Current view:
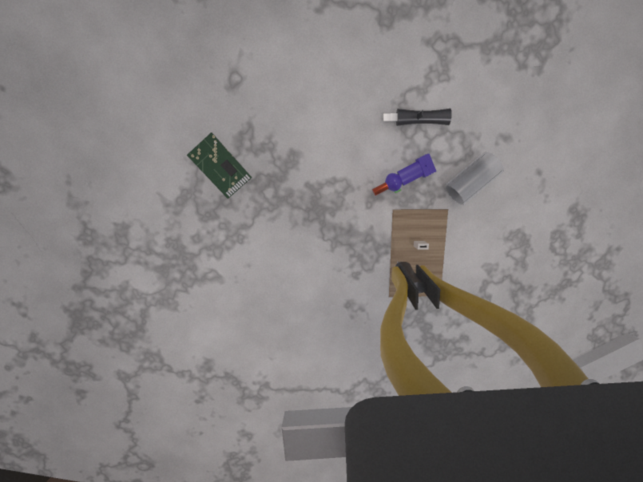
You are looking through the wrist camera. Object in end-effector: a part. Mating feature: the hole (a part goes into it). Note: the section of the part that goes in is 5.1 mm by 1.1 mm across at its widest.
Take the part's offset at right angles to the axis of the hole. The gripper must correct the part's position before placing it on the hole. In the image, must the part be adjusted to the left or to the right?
To the right
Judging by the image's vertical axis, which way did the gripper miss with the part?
Down
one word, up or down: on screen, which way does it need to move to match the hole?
up
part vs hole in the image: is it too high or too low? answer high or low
low
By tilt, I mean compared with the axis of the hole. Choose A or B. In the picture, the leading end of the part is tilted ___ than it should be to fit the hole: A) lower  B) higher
B
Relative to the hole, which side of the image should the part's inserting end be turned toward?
Left
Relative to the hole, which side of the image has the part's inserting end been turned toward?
Right
